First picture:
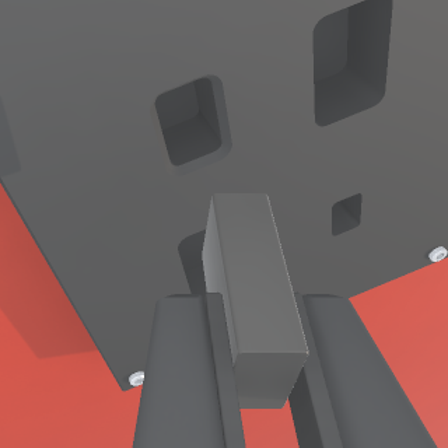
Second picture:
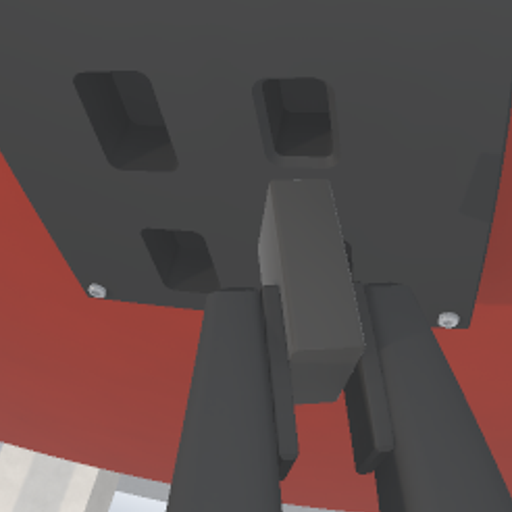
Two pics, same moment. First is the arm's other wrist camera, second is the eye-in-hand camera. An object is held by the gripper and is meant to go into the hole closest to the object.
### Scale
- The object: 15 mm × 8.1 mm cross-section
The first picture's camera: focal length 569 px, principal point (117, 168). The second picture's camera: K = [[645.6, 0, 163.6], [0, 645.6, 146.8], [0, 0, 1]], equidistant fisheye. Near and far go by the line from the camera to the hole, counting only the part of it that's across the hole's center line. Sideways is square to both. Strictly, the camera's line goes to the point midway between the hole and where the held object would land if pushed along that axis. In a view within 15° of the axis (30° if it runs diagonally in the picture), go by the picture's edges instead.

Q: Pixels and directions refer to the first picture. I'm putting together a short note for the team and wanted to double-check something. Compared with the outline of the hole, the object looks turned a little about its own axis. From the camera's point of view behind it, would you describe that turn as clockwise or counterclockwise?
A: Clockwise

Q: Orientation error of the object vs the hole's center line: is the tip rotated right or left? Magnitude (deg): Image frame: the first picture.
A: 16 degrees right

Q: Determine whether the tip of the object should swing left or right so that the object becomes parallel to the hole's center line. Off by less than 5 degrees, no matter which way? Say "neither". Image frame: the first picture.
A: Left

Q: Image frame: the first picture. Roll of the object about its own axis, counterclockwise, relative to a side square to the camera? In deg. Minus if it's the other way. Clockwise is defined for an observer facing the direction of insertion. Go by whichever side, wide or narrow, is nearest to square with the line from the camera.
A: -15

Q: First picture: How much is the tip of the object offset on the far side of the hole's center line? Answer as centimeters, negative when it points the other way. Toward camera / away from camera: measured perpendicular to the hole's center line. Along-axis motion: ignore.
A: 0.2

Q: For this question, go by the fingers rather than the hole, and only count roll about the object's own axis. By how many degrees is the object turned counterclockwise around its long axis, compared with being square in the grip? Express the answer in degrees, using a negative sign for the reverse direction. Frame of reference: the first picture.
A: 0
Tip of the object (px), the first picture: (232, 226)
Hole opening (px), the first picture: (193, 128)
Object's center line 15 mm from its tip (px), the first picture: (249, 312)
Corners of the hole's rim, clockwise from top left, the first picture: (155, 101), (213, 78), (226, 152), (174, 173)
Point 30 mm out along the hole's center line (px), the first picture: (273, 252)
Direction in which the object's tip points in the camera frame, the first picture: [0.00, -0.69, 0.72]
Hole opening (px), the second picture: (298, 125)
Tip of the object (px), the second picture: (291, 216)
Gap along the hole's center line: 2.1 cm
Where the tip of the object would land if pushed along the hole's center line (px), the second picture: (310, 113)
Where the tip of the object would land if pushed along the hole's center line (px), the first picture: (183, 144)

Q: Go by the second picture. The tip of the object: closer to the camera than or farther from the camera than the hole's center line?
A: Closer

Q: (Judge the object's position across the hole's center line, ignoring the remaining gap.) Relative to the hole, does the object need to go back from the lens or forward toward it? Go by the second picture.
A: Back from the lens, 3 mm.
